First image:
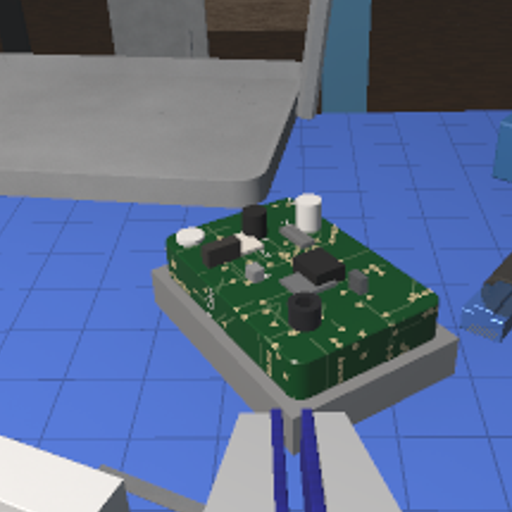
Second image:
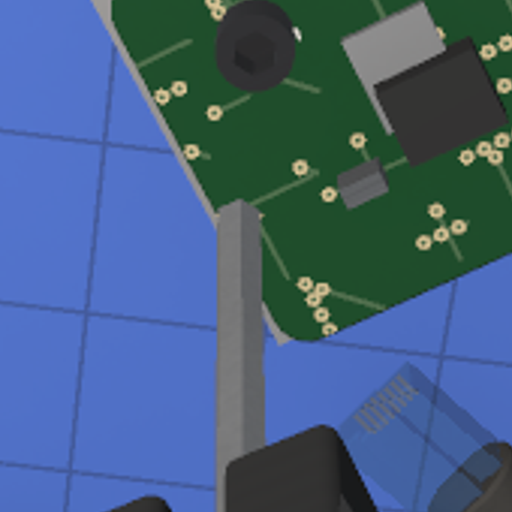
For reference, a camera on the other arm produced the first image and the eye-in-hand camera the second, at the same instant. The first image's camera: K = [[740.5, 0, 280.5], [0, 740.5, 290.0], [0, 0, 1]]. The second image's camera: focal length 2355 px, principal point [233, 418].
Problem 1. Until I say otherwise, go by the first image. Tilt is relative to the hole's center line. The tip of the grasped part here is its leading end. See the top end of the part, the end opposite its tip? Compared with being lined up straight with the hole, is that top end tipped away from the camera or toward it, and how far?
Away from the camera, 2 degrees.
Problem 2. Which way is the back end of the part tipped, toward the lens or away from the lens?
Away from the lens
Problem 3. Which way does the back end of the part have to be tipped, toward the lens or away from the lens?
Toward the lens
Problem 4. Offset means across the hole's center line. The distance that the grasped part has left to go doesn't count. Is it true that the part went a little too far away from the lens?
No
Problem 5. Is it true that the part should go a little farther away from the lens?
Yes
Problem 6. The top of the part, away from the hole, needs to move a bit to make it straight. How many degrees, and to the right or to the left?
8° to the left
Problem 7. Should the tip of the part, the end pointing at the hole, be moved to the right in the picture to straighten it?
Yes
